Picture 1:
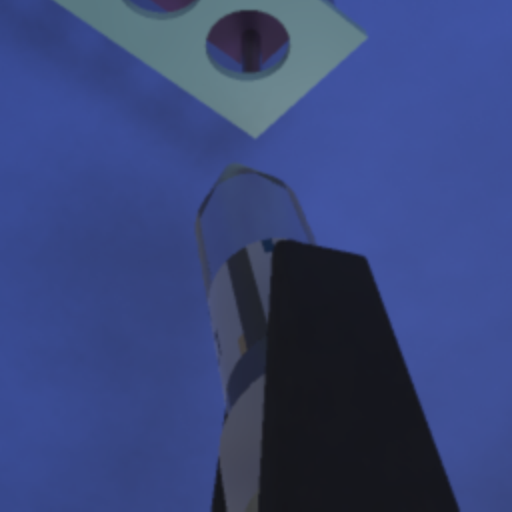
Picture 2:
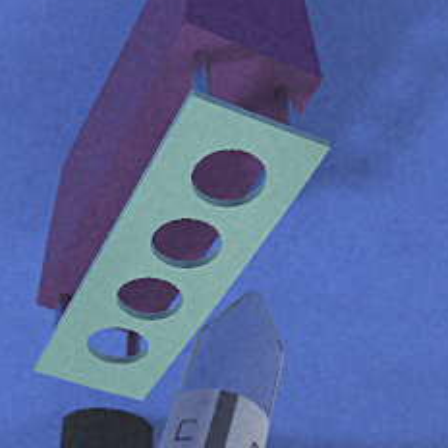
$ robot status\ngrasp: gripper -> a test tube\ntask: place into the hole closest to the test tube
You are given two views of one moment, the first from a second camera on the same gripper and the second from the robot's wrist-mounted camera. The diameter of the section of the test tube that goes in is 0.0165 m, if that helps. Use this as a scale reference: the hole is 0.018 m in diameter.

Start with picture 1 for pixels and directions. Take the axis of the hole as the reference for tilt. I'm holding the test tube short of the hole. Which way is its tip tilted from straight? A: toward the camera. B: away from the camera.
B
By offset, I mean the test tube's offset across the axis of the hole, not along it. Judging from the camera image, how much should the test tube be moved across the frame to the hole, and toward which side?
3.1 mm toward the right
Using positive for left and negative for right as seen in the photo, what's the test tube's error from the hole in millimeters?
+3.1 mm
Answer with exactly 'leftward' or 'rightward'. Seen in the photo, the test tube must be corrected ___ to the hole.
rightward
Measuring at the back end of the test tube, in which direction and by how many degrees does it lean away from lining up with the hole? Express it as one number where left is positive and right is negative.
-9°
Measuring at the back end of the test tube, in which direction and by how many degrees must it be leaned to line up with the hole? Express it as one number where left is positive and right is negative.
+9°
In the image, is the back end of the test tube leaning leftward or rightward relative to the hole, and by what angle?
Rightward, 9°
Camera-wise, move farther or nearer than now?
Nearer
